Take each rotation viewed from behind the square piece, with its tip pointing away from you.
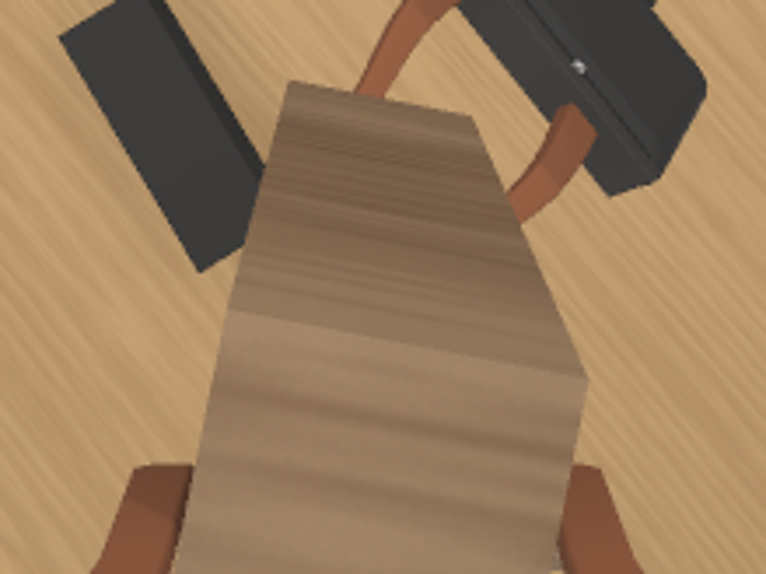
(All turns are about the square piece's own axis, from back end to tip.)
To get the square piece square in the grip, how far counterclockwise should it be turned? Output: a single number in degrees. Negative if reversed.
11
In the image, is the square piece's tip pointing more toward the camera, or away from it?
Away
